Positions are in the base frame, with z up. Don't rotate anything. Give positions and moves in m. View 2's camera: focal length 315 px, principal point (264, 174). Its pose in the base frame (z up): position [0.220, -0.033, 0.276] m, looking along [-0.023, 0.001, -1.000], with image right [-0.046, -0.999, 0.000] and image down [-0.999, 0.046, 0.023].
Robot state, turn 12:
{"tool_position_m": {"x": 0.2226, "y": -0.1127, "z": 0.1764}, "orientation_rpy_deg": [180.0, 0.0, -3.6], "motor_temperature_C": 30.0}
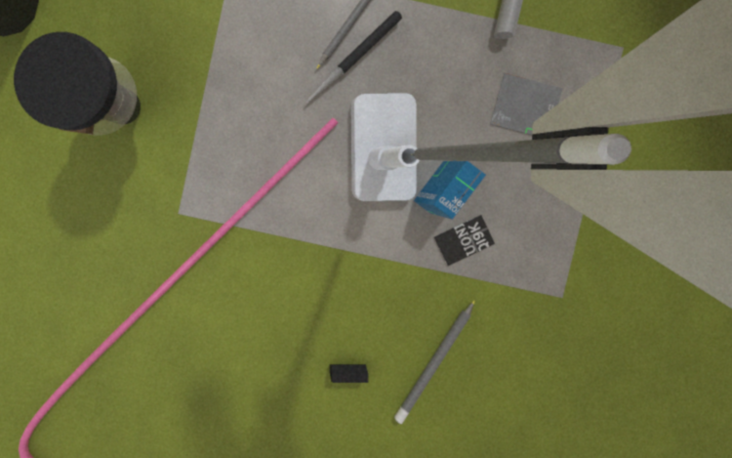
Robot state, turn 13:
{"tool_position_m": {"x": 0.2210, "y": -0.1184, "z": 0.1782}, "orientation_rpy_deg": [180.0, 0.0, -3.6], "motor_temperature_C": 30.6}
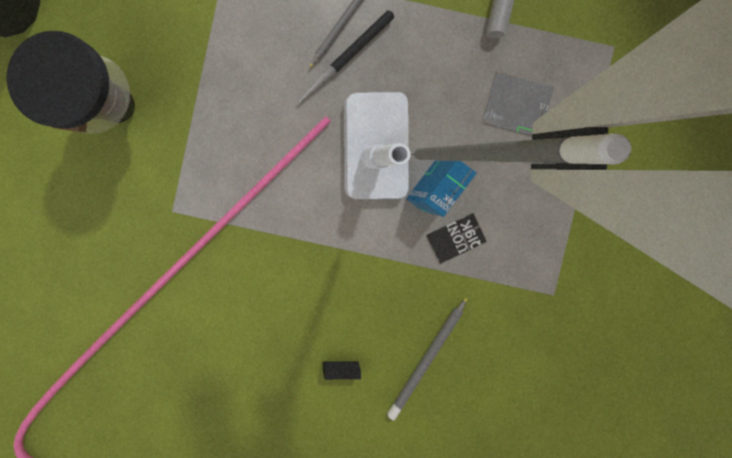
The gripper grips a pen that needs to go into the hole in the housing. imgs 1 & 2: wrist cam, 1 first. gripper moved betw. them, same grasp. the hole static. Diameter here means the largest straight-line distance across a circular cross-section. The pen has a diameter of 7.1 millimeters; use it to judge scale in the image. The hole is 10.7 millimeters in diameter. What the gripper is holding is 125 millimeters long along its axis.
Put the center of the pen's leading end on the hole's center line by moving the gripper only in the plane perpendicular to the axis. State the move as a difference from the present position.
{"x": 0.0006, "y": 0.0014, "z": 0.0000}
